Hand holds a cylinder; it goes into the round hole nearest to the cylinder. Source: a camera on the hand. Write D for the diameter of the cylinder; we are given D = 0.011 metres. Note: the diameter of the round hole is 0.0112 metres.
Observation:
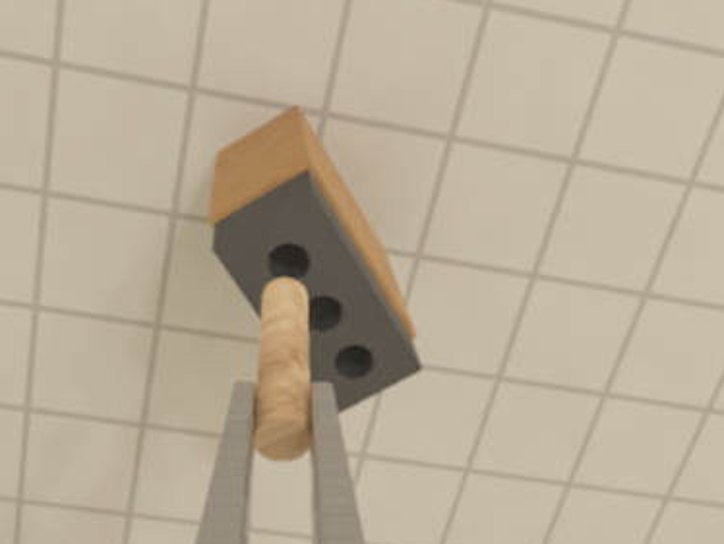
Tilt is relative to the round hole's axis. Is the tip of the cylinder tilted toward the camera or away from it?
toward
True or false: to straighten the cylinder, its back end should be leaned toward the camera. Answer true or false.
true
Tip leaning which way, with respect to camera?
Toward the camera.
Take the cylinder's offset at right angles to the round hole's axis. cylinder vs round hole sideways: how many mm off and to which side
1.8 mm, left
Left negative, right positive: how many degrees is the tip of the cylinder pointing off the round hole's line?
3°
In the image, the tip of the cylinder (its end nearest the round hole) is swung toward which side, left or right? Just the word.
right
